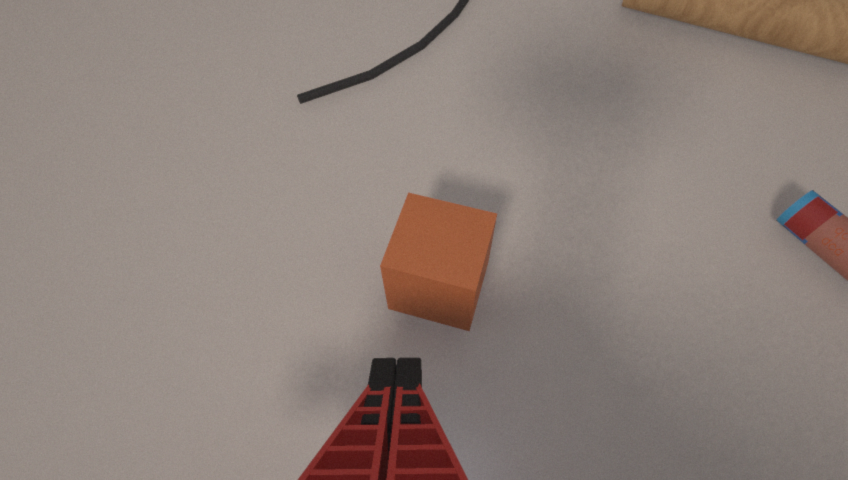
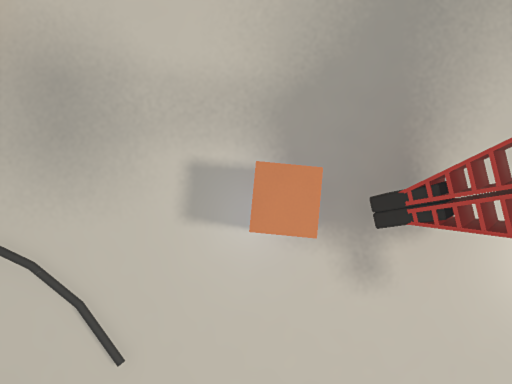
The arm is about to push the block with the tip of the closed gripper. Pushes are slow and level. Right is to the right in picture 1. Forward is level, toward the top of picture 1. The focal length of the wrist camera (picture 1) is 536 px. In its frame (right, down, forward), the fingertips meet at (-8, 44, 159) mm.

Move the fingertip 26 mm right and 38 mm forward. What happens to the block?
It slides, and turns counterclockwise by about 45° (seen from above).
